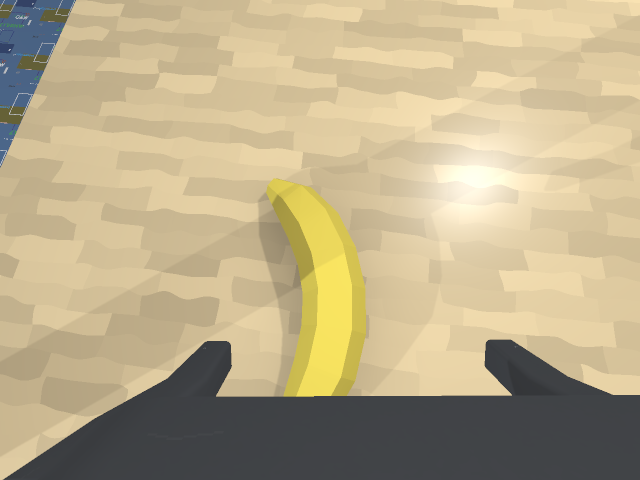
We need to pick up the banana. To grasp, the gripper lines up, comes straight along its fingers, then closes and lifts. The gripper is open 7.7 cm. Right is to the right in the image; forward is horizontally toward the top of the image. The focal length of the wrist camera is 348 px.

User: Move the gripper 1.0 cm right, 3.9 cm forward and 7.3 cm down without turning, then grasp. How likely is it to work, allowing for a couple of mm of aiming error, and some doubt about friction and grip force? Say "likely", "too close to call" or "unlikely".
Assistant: too close to call

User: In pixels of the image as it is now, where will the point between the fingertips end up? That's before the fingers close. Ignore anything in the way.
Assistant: (362, 277)

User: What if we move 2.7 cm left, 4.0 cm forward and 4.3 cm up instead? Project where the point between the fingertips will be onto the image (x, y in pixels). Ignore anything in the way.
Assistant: (249, 168)

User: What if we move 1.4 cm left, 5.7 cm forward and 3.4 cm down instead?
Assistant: (314, 220)

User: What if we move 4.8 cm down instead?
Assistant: (347, 354)

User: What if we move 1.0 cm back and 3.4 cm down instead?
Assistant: (350, 381)

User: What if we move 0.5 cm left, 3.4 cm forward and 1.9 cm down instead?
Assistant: (337, 262)

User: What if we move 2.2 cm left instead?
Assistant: (286, 355)
